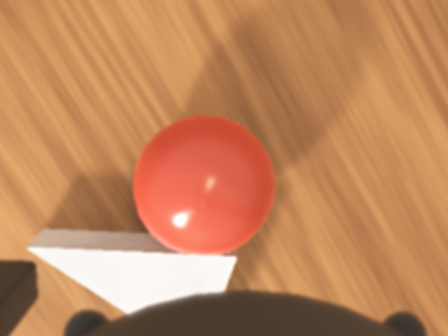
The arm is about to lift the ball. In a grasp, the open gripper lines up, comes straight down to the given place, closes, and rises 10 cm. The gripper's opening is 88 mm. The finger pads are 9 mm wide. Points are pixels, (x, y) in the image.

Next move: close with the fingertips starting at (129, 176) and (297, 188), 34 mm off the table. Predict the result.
It's held firmly, and lifts cleanly.
